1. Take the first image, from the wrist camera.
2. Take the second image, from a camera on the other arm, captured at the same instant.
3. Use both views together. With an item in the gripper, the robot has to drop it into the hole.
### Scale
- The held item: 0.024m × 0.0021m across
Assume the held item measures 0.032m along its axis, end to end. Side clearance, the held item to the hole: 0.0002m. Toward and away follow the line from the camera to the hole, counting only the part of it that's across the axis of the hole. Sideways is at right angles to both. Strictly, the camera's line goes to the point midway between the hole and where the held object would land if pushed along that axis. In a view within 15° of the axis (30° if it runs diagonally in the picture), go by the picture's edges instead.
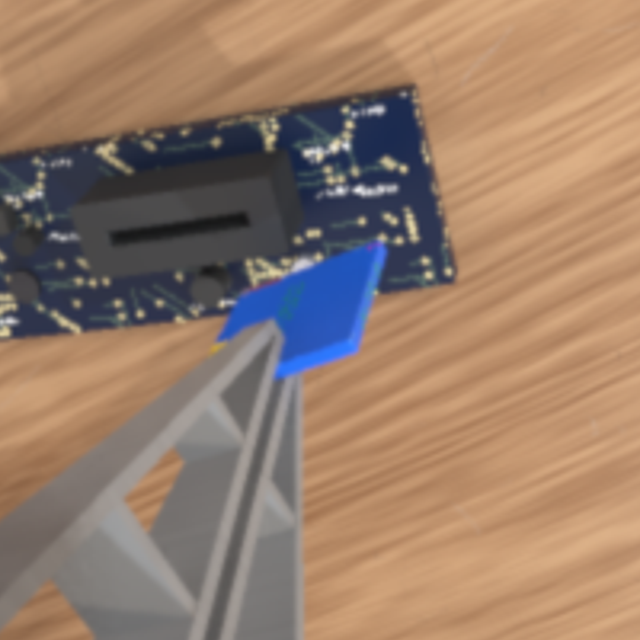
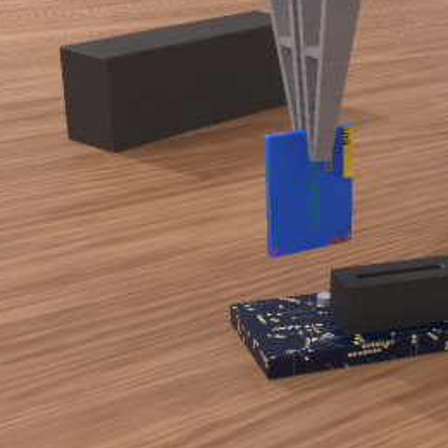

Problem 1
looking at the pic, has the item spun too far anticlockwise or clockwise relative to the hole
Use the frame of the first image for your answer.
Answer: anticlockwise
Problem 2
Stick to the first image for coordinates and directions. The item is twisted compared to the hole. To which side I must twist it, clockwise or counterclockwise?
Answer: Clockwise
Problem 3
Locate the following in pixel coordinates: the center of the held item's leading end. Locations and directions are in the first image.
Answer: [313, 270]
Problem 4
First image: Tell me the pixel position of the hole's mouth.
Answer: [176, 230]
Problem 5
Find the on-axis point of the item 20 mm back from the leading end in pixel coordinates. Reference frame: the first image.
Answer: [288, 331]
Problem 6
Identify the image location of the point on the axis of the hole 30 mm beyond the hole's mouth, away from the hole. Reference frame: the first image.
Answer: [116, 314]
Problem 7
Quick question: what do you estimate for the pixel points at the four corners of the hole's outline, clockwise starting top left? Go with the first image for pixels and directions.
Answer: [106, 233], [245, 213], [249, 227], [111, 246]
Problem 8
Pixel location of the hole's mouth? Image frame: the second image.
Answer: [400, 270]
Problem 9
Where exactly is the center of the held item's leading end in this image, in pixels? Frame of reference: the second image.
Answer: [310, 248]
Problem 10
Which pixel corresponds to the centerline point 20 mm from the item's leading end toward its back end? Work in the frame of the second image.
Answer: [310, 175]
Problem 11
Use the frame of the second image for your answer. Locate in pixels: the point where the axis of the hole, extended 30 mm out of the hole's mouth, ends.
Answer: [403, 163]
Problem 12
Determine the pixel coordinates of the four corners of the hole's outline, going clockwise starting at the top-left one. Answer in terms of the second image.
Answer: [355, 274], [440, 263], [443, 267], [359, 277]
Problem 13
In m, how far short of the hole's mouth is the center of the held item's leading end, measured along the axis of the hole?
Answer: 0.006 m
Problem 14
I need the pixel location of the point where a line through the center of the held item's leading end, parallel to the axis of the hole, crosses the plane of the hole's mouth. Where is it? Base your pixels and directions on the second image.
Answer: [310, 270]
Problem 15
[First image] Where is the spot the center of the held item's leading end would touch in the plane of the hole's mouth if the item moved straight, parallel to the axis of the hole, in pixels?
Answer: [320, 254]
